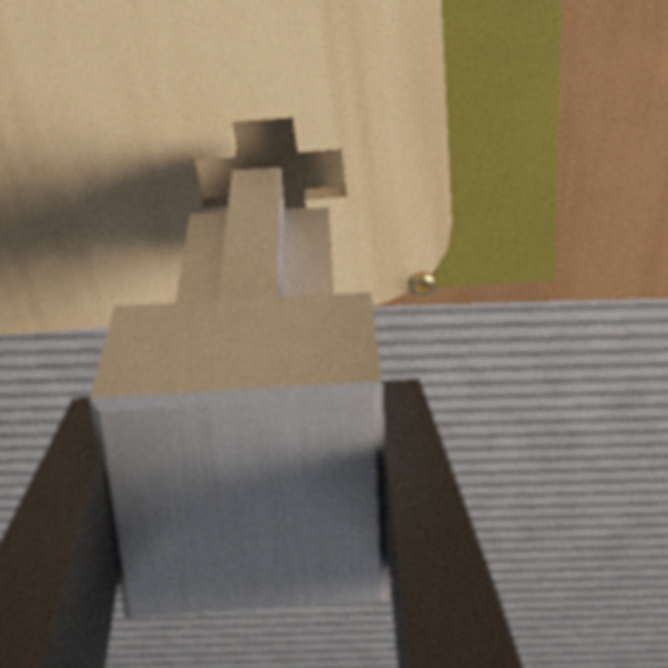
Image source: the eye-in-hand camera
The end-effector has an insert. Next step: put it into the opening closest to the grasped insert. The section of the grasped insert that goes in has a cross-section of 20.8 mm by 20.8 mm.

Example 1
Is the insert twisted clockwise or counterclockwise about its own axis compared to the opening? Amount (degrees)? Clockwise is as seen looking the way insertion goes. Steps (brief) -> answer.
Across its tip, its midline runs from (196, 233) to (326, 226)
Matched to the opening, that would run from (197, 236) to (326, 223)
So it's rolled about 3° clockwise
Final answer: clockwise, 3°
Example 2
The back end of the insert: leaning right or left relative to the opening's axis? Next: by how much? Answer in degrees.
0°
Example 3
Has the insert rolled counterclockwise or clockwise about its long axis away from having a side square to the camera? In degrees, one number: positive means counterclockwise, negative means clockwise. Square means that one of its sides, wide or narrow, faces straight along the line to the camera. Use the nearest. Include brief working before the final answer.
Across its tip, its midline runs from (196, 233) to (326, 226)
Square to the camera, that would run from (196, 226) to (326, 232)
So it's rolled about 7° counterclockwise
Final answer: 7
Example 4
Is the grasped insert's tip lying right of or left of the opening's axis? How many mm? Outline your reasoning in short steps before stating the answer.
Tip at (261, 229), opening at (270, 178)
Gap along the axis ≈ 12.3 mm
Pushed straight in, it lands at (265, 178)
Its miss has a component of 5.7 px left
Scale that way ≈ 6.3 px/mm
Offset = 5.7 / 6.3 = 0.9 mm
Final answer: left, 0.9 mm
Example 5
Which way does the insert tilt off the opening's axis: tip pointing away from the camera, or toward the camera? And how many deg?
away, 14°
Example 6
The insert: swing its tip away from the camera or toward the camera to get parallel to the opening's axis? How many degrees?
toward, 14°
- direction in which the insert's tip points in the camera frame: [-0.04, -0.42, 0.91]
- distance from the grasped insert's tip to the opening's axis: 0.9 mm
